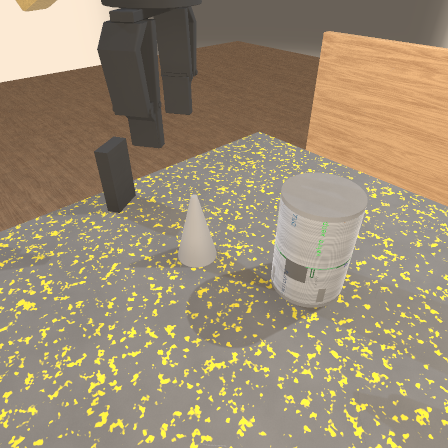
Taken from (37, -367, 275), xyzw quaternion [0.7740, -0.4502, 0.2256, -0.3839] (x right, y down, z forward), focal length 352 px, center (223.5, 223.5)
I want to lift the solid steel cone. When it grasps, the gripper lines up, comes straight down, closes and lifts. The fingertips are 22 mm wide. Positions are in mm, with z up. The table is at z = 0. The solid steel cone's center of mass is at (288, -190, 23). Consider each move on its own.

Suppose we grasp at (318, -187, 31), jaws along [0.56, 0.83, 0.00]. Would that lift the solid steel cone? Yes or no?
No

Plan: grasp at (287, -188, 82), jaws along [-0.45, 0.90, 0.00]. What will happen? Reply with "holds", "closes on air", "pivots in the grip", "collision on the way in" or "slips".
closes on air
